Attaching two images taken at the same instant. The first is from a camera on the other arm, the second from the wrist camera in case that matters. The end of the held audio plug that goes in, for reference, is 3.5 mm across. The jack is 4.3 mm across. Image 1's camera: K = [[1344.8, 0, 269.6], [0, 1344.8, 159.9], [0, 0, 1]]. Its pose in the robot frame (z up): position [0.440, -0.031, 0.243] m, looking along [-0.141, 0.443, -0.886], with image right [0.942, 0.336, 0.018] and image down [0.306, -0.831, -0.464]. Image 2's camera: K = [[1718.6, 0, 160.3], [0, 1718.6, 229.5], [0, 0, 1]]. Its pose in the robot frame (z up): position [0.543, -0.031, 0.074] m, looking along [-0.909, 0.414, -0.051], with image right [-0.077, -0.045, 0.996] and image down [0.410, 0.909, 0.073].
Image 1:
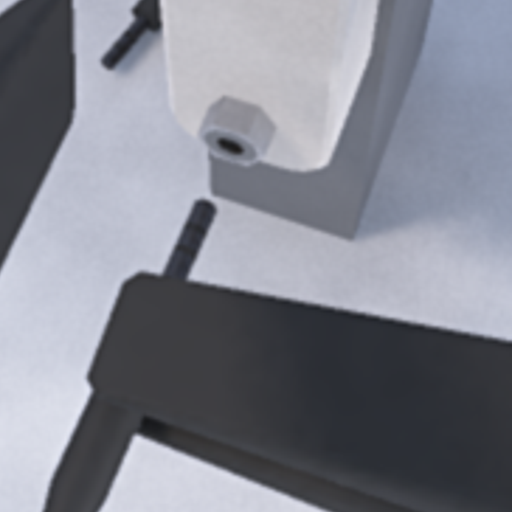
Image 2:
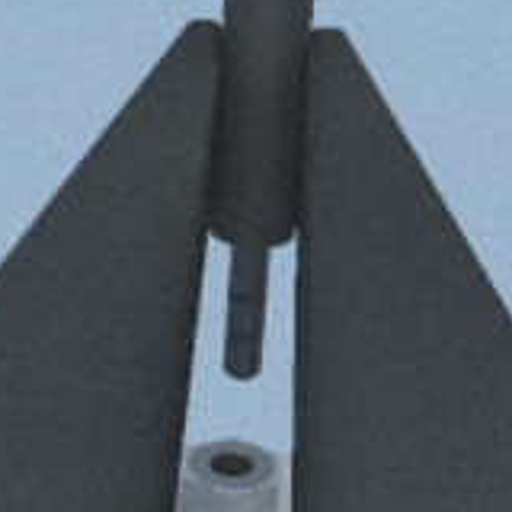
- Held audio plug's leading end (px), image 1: [207, 203]
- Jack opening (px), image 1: [230, 146]
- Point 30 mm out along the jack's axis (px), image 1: [151, 333]
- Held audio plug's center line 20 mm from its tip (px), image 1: [150, 330]
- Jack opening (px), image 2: [231, 464]
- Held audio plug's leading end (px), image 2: [241, 374]
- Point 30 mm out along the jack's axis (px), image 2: [253, 165]
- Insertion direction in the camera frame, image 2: [-0.05, 0.91, 0.41]
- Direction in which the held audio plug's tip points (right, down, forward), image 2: [-0.05, 0.92, 0.39]
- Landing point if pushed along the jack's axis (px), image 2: [234, 466]
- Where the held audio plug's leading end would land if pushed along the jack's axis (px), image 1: [231, 145]

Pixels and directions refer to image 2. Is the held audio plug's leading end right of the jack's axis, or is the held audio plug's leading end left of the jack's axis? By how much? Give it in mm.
0.3 mm right

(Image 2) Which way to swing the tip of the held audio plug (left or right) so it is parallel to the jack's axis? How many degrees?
0°

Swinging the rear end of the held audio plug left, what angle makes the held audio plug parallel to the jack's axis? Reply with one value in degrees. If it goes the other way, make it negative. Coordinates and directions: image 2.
0

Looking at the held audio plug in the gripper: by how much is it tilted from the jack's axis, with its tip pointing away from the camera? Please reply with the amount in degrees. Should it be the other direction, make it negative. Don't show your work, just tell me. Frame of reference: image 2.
-1

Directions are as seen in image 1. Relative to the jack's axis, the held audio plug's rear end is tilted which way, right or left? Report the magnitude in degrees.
1° left

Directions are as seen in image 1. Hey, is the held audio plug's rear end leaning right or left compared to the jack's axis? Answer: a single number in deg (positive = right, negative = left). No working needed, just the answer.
-1
